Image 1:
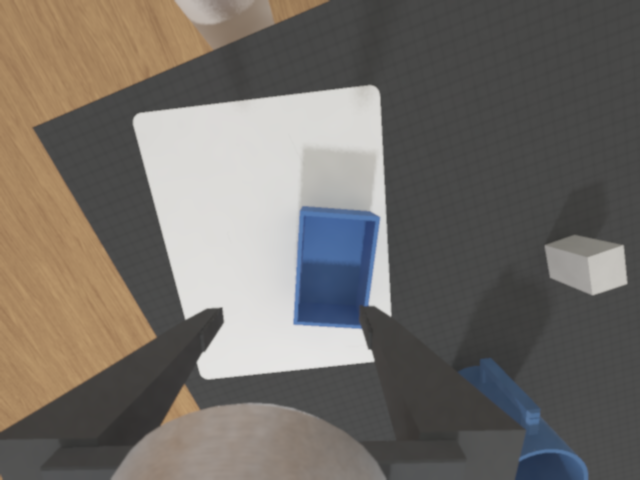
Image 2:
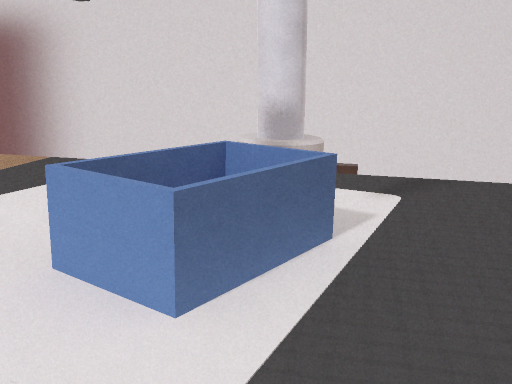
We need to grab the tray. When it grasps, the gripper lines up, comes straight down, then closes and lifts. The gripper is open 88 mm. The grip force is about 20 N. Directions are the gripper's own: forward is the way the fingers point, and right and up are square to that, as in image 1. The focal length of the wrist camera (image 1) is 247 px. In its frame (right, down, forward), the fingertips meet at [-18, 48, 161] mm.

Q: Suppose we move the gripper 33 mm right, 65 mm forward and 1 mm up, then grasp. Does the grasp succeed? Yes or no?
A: No

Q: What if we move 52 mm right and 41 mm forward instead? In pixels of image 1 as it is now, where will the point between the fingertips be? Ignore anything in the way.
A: [360, 286]

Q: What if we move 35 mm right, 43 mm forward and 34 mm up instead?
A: [339, 245]

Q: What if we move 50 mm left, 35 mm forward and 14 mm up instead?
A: [230, 275]

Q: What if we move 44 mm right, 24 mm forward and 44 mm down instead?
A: [352, 347]

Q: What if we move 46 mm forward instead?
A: [297, 284]

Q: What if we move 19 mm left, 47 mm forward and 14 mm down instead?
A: [275, 299]

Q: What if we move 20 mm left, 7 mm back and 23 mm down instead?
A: [261, 351]
